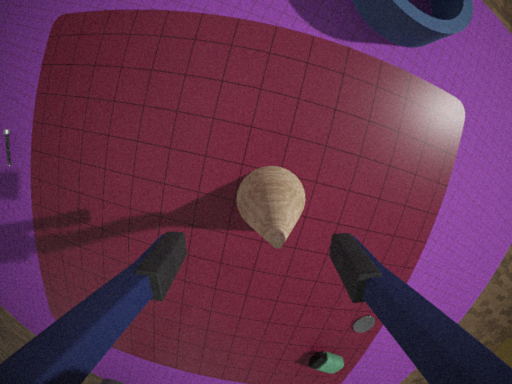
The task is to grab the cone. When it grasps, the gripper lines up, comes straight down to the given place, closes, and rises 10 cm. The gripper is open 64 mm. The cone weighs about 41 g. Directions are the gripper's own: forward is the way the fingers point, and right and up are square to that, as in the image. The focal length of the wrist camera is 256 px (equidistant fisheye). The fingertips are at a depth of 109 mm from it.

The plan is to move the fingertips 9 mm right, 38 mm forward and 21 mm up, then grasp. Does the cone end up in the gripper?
No

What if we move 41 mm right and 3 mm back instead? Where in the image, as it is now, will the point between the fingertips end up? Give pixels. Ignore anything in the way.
(351, 247)

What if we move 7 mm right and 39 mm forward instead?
(270, 215)
